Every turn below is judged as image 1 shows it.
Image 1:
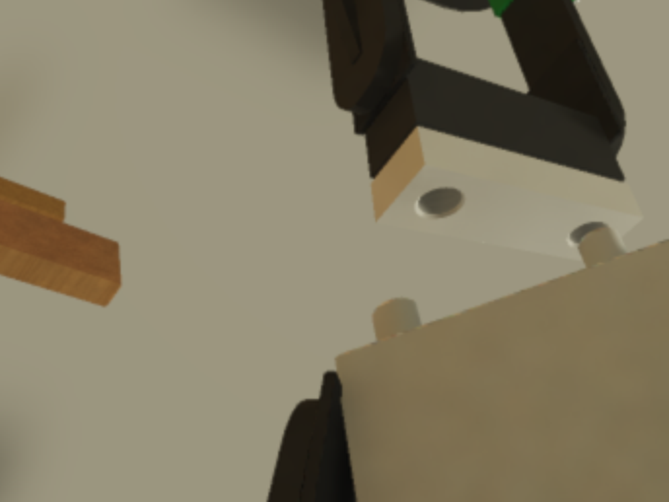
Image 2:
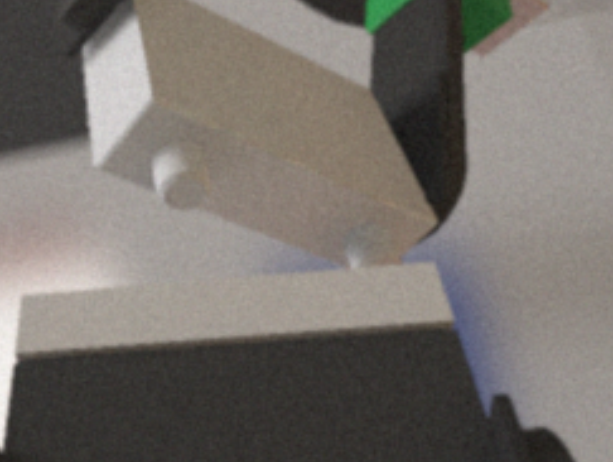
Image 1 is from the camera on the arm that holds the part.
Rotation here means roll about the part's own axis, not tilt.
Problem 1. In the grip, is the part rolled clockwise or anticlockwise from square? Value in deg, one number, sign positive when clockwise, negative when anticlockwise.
2
